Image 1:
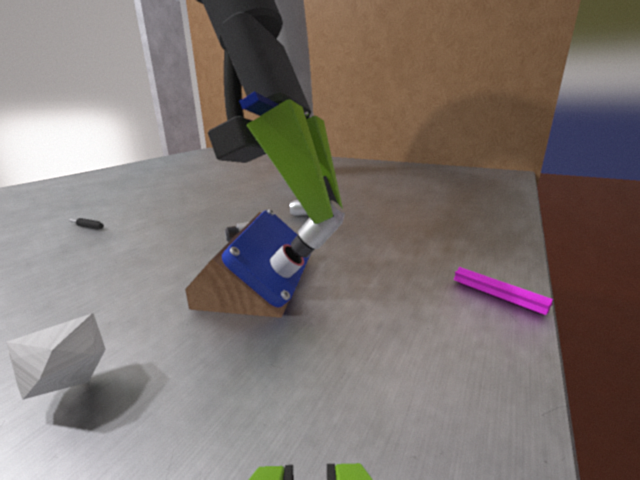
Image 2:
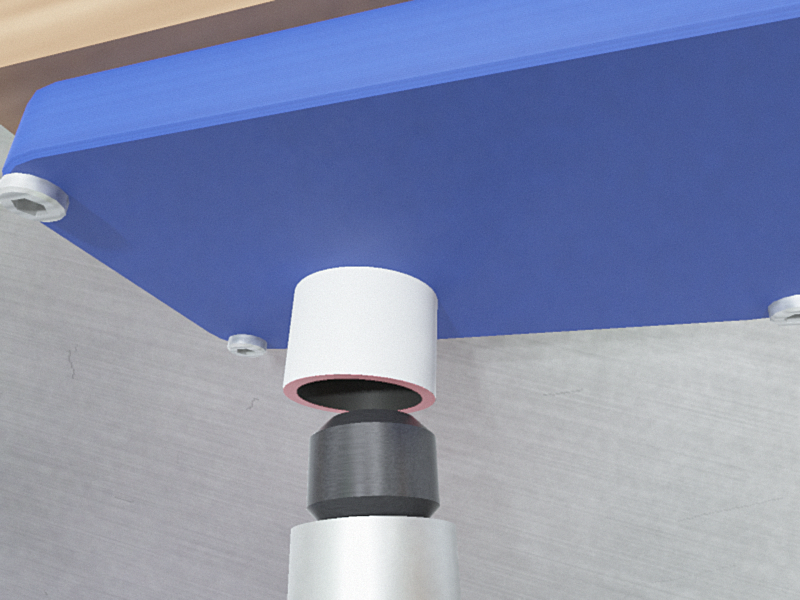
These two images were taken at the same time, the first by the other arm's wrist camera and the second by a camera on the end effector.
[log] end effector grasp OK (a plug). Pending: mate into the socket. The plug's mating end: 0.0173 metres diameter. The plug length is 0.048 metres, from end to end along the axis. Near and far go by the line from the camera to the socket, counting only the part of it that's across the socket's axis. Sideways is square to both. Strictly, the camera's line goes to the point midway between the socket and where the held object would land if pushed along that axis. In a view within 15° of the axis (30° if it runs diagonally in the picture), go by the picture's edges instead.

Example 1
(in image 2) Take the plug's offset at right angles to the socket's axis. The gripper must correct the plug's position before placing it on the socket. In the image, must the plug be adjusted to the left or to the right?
To the left
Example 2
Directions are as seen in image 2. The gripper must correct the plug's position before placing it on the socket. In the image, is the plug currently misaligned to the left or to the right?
To the right
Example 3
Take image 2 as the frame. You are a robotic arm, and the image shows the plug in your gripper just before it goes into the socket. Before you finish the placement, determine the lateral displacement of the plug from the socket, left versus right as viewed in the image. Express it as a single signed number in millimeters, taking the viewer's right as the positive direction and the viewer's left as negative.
+2.0 mm
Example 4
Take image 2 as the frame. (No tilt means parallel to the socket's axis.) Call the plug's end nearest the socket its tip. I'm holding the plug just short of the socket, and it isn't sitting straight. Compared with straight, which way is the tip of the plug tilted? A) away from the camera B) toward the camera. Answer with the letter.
A
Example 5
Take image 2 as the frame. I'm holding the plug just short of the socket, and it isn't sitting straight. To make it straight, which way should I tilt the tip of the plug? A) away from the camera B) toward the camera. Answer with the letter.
B
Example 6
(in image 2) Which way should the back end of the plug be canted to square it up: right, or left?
It should be canted left.
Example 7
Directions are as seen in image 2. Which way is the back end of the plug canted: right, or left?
It's canted right.
